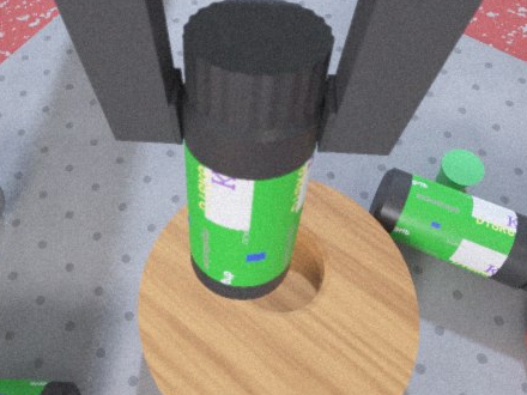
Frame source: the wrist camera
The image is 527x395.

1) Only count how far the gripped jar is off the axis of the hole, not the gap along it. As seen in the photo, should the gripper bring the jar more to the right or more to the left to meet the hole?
It should bring it more to the right.
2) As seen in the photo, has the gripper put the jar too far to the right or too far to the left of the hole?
It has put it too far to the left.
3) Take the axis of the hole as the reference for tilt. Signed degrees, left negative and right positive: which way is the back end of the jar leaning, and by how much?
+2°
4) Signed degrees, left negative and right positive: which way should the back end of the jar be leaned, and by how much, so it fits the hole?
-2°
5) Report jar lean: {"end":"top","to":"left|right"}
{"end":"top","to":"right"}
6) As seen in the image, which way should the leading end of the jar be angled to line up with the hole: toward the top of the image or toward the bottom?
top
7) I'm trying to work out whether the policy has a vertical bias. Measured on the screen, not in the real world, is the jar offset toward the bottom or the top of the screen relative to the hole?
Bottom
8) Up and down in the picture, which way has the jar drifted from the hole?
Down
